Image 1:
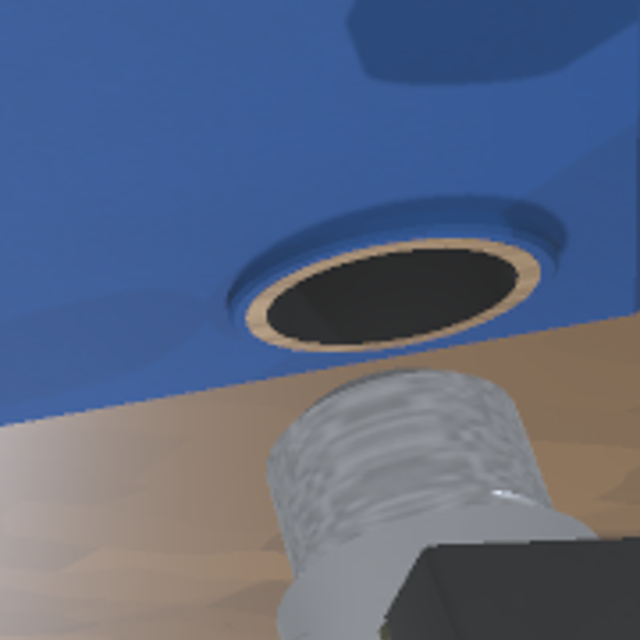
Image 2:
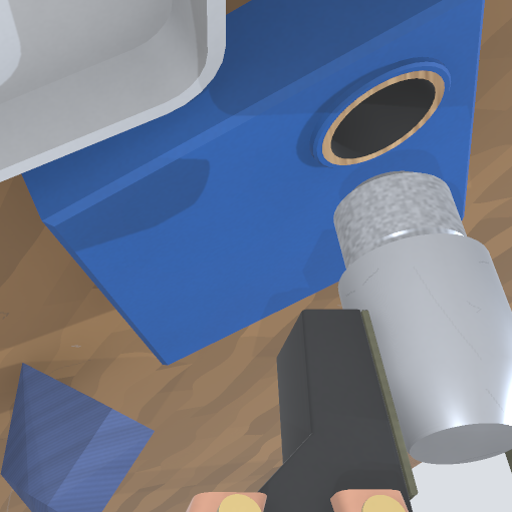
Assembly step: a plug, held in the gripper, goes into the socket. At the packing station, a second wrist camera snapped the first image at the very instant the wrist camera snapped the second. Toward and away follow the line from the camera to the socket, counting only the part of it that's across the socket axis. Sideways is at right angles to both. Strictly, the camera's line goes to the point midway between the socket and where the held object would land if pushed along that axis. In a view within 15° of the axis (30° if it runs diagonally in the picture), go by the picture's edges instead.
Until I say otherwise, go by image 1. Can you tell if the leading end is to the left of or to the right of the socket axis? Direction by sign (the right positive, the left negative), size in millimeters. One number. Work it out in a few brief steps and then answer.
Leading end at (380, 421), socket at (389, 298)
Gap along the axis ≈ 10.8 mm
Pushed straight in, it lands at (361, 273)
Its miss has a component of 23.7 px to the left
Scale that way ≈ 15.95 px/mm
Offset = 23.7 / 15.95 = 1.5 mm
So: -1.5
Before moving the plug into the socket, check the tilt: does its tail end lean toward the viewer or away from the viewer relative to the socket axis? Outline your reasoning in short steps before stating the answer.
If it were straight, the plug would be seen about 71° from end-on
It's seen about 55° from end-on
Its tail end leans 71 - 55 = 16° toward the viewer, so its leading end points away from the viewer
So: Toward
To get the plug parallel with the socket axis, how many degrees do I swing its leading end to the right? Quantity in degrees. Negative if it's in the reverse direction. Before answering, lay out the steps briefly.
Leading end at (380, 421)
10 mm back along its center line: (419, 542)
If it were straight, that would be at (399, 564)
The difference has a component of 23.2 px to the right
At about 17.12 px/mm, that's 23.2 / 17.12 = 1.4 mm
Its tail end leans asin(1.4 / 10) = 8° that way, so its leading end points to the left
So: 8
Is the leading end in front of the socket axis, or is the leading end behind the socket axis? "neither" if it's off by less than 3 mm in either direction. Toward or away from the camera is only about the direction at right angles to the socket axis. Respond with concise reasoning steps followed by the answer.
Image 1: leading end at (380, 421), socket at (389, 298)
Image 2: leading end at (386, 196), socket at (382, 120)
Let g be the gap along the axis, d the offset away from image 1's camera, and s the offset to the right in image 1
s ≈ -1.5 mm
In image 1 it looks 7.9 mm out along the axis: 0.92 g + 0.38 d = 7.9
In image 2 it looks -5.5 mm across the axis (right is positive): 0.95 d + 0.32 s = -5.5
Solving: g = 10.8 mm, d = -5.3 mm
So: In front
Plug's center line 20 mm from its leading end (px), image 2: (424, 313)
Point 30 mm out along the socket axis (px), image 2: (505, 281)
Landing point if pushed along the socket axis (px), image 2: (348, 142)
